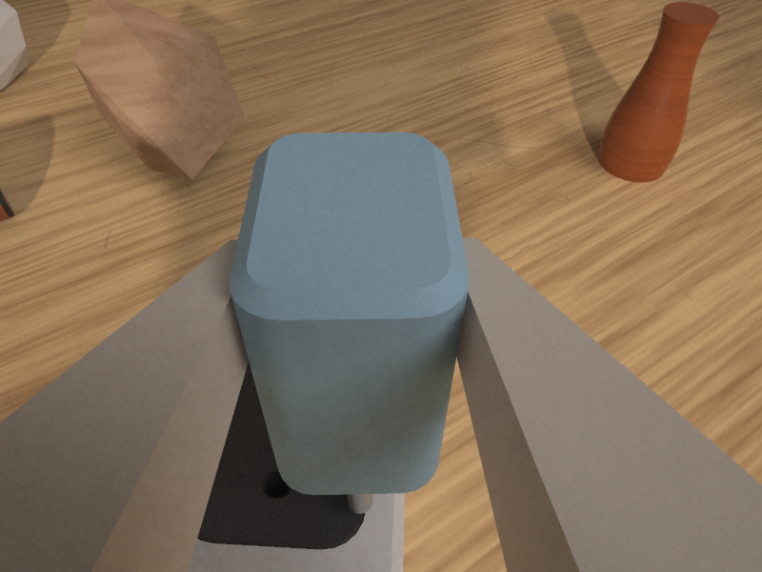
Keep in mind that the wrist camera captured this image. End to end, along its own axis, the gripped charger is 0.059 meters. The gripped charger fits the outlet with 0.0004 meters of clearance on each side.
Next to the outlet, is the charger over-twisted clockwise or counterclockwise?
counterclockwise

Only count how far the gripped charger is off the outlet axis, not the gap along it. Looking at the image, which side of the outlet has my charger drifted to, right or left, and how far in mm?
Right, 14 mm

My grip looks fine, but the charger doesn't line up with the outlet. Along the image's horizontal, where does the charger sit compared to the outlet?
To the right of it.

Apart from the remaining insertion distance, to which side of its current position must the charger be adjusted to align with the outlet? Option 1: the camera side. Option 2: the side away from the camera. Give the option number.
2

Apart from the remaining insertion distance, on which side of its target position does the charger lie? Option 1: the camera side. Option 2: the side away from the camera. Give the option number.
1
